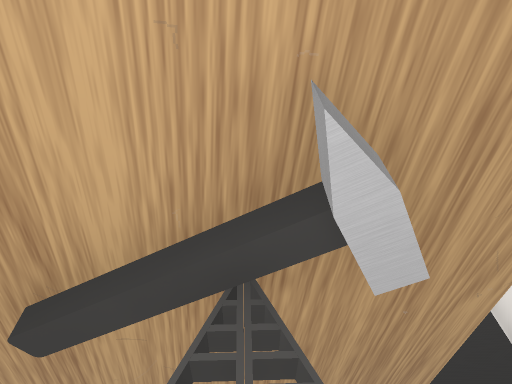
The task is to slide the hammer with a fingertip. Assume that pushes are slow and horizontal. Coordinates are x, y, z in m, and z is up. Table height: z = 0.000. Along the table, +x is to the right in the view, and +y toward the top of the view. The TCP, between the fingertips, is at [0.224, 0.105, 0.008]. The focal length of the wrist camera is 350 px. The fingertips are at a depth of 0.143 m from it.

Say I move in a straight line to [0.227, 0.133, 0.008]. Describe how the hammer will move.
It slides, and turns clockwise by about 25° (seen from above).
